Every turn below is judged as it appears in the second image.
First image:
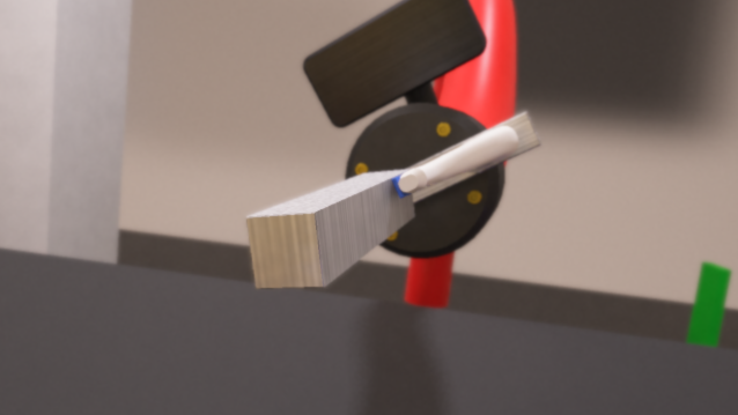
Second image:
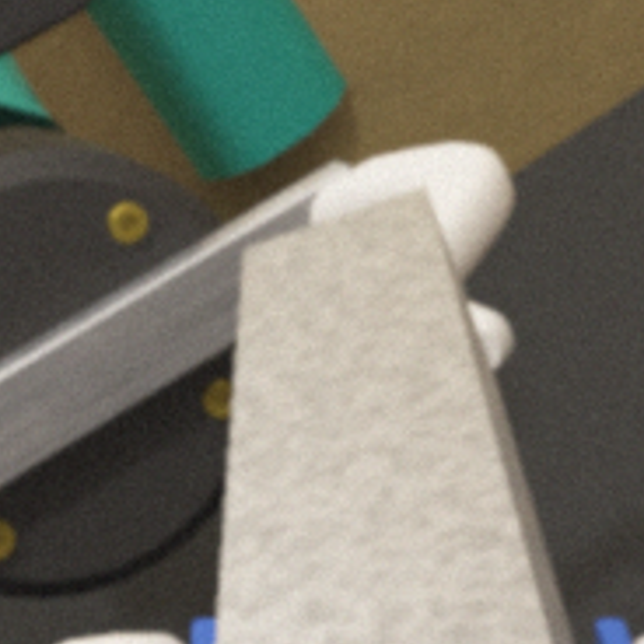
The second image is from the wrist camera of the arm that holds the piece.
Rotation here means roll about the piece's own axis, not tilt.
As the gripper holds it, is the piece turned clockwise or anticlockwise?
Anticlockwise
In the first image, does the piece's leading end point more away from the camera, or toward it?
Toward
